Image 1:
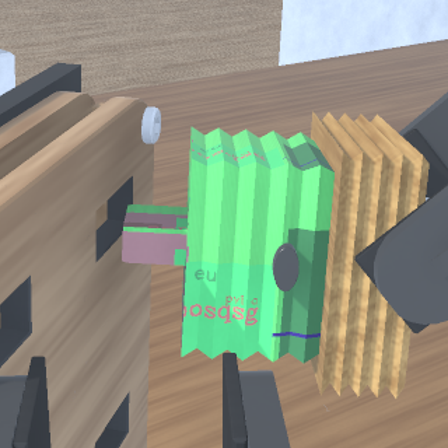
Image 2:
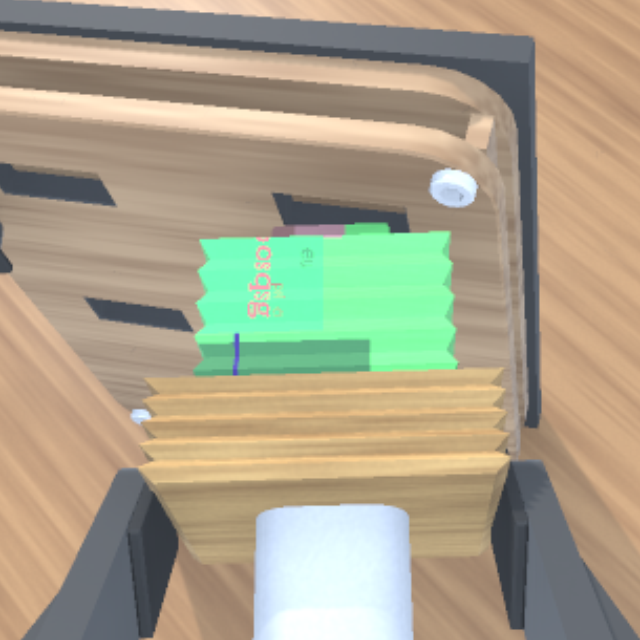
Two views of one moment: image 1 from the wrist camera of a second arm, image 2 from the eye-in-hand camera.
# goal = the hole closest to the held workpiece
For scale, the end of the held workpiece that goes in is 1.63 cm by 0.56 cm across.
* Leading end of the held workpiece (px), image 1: [124, 232]
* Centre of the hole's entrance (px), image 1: [115, 217]
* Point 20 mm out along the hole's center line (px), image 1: [238, 232]
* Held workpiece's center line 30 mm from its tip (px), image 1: [315, 241]
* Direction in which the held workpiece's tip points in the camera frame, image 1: [-1.00, -0.05, -0.02]
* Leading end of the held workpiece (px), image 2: [331, 235]
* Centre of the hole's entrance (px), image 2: [342, 217]
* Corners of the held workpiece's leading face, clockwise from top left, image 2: [274, 226], [386, 223], [386, 243], [278, 246]
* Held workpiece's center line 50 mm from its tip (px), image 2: [333, 582]
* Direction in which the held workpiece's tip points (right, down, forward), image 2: [-0.03, -0.91, 0.41]
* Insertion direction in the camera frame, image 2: [0.22, -0.90, 0.39]
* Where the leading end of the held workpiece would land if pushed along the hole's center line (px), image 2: [335, 222]
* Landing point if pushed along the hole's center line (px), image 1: [112, 230]

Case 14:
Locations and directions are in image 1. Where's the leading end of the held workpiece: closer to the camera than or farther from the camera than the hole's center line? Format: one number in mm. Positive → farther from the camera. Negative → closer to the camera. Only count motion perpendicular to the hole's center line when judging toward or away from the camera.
-0.7

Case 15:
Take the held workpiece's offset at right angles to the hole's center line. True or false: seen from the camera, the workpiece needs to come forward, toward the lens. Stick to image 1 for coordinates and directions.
False

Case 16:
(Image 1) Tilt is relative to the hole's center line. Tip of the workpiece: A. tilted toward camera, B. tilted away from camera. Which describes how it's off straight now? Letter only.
A

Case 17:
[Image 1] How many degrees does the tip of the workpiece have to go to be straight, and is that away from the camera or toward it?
14°, away from the camera

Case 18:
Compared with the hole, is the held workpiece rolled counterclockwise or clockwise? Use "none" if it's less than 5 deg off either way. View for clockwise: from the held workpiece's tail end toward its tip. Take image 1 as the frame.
Clockwise

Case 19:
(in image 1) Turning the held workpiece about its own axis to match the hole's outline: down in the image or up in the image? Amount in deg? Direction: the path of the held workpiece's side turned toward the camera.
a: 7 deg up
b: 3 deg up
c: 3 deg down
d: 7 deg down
d

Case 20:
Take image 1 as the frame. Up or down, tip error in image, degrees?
Down 4°

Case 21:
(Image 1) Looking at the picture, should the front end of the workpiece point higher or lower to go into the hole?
higher

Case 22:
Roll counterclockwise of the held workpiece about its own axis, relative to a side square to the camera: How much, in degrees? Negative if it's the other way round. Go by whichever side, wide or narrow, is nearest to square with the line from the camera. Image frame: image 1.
13
